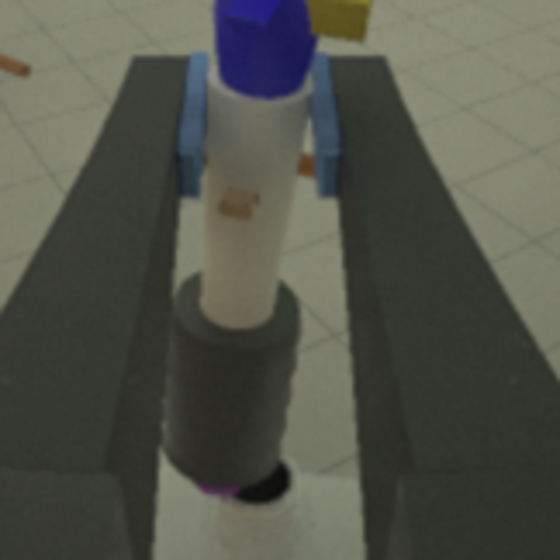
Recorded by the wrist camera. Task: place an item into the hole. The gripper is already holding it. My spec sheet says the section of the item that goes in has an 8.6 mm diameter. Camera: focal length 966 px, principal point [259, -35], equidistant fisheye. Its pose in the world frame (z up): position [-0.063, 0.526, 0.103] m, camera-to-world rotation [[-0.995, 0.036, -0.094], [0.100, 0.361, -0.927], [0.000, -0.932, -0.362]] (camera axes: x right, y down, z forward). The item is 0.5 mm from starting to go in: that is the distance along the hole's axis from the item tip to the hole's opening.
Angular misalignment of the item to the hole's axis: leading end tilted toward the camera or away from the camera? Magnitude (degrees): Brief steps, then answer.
If it were straight, the item would be seen about 39° from end-on
It's seen about 38° from end-on
Its tail end leans 39 - 38 = 1° toward the camera, so its leading end points away from the camera
Answer: Away, 1°

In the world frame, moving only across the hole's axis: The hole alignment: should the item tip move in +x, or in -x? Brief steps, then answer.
Move right ≈ 5.5 mm, along [-1.00, 0.07, 0.00]
Move away from the camera ≈ -0.4 mm, along [-0.07, -1.00, 0.00]
x: 5.5 × -1.0 + -0.4 × -0.07 = -5.5 mm
Answer: -x

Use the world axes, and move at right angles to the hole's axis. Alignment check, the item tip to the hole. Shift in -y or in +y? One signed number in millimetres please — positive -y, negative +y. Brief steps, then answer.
Move right ≈ 5.5 mm, along [-1.00, 0.07, 0.00]
Move away from the camera ≈ -0.4 mm, along [-0.07, -1.00, 0.00]
y: 5.5 × 0.07 + -0.4 × -1.0 = 0.8 mm
Answer: -0.8

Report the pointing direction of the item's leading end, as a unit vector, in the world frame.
[0.09, -0.02, -1.00]

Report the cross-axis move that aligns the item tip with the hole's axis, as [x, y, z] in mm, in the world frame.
[-5.5, 0.8, 0.0]

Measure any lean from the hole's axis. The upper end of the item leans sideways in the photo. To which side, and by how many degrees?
Right, 5°

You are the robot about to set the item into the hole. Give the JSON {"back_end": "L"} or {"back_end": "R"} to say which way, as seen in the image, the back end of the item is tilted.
{"back_end": "R"}

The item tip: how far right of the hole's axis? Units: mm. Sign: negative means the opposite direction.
-5.5

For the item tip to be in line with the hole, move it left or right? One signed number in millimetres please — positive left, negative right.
-5.5
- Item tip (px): [218, 474]
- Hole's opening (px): [257, 478]
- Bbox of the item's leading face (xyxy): [190, 453, 247, 496]
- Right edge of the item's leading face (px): [247, 475]
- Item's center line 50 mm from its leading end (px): [248, 199]
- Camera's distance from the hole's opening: 14.4 cm
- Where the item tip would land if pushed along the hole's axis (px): [218, 477]
